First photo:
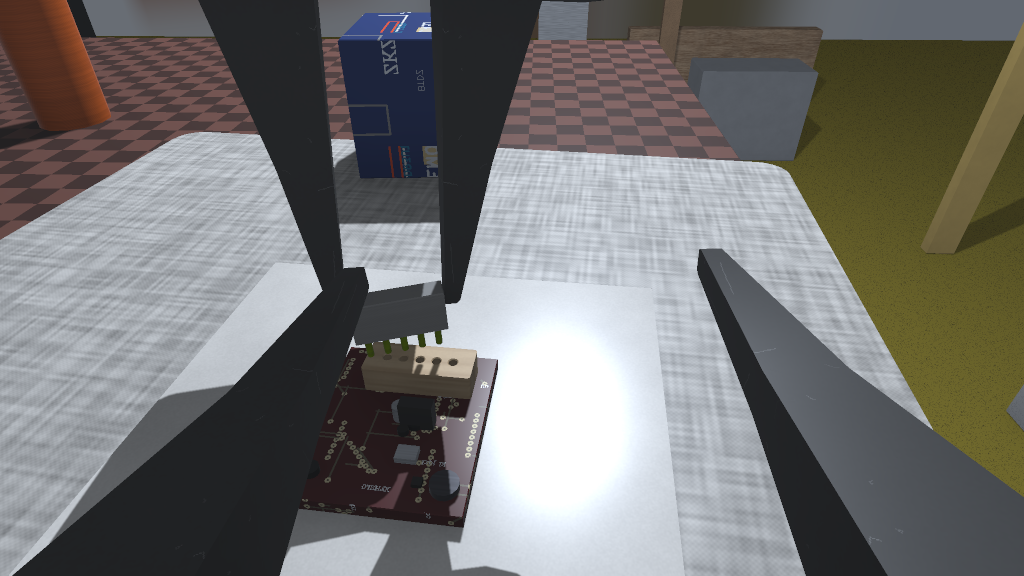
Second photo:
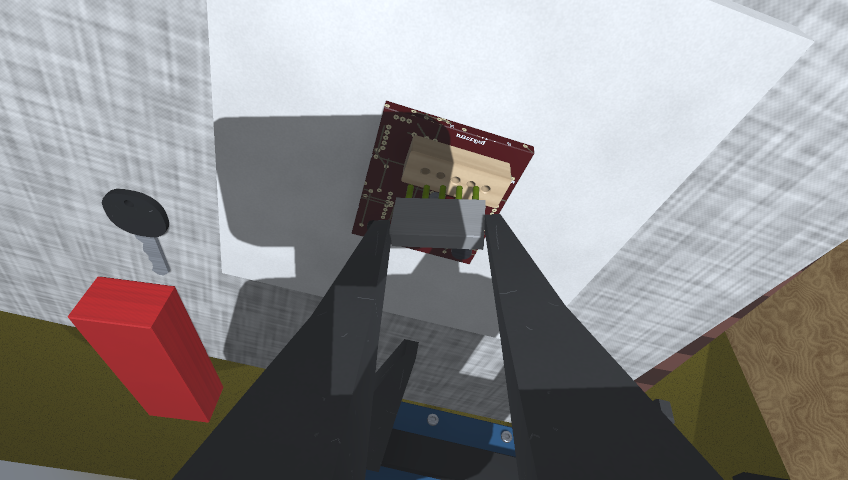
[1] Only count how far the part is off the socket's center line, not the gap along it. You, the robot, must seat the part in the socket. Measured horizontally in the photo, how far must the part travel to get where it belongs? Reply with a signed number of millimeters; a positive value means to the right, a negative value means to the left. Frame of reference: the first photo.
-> +4 mm
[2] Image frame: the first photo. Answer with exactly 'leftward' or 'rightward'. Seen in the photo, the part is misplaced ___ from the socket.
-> leftward
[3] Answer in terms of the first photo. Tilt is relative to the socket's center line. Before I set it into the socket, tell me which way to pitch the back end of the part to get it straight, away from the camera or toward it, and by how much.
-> Away from the camera by 6°
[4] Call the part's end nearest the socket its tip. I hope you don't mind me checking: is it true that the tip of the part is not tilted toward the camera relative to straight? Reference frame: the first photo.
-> Yes
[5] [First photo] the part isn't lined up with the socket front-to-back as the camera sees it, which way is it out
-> back, away from the camera
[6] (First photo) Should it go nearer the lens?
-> Yes
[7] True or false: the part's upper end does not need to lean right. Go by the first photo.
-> false
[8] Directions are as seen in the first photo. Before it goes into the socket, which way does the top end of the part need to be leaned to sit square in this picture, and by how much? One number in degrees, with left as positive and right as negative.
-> -2°
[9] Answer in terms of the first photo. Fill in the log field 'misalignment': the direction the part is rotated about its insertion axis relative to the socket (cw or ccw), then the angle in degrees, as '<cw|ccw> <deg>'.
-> ccw 21
